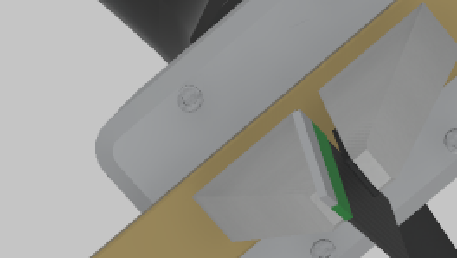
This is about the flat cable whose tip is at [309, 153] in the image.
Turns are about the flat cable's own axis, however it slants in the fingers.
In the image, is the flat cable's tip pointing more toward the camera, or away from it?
Toward
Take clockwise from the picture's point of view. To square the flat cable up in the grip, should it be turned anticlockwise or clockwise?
Anticlockwise
